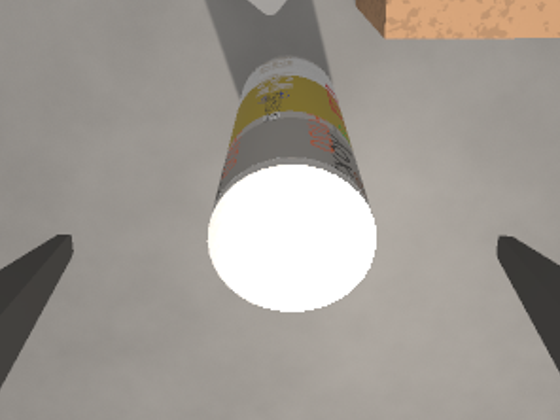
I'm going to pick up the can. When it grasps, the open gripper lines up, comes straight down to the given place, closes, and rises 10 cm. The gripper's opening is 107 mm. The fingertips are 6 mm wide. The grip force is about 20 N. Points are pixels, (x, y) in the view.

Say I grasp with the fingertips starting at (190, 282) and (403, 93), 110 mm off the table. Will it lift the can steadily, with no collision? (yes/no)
yes
